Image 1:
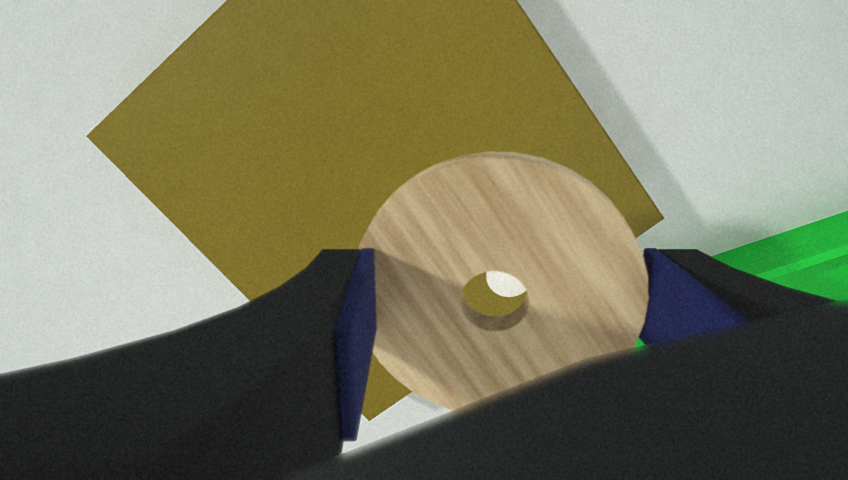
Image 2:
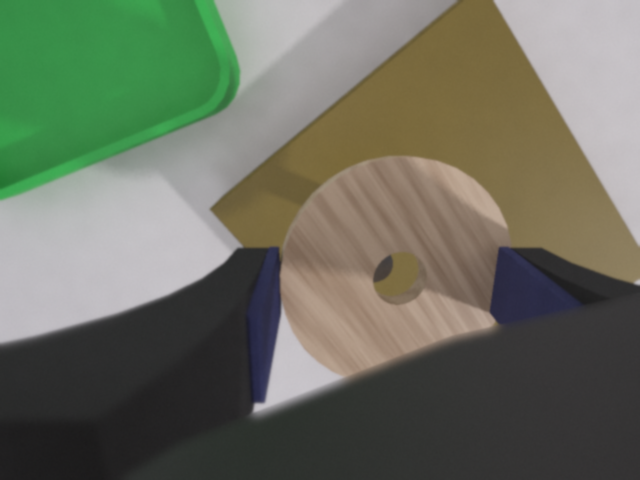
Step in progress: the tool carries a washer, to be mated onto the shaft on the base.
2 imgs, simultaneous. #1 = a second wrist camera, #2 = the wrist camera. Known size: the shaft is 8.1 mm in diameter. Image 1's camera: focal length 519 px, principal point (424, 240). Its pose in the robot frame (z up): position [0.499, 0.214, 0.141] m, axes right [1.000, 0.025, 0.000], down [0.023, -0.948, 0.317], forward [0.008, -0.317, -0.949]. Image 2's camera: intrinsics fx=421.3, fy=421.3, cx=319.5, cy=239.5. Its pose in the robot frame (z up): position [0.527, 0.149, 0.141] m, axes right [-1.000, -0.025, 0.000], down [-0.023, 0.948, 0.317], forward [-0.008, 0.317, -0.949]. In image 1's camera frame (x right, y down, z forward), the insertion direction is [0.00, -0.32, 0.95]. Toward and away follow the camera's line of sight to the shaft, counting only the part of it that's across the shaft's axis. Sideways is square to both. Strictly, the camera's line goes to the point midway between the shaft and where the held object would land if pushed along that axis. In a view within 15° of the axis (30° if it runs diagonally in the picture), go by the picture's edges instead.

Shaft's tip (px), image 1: (510, 275)
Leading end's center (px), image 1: (494, 288)
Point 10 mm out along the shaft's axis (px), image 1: (520, 300)
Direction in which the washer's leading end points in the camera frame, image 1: [0.13, -0.38, 0.91]
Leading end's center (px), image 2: (392, 271)
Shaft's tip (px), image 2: (373, 264)
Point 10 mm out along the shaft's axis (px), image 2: (380, 284)
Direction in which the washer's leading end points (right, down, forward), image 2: [-0.13, -0.24, 0.96]
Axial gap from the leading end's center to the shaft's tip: 4.5 mm
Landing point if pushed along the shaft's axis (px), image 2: (389, 262)
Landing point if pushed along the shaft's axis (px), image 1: (491, 277)

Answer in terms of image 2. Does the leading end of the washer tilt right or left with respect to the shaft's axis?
Left
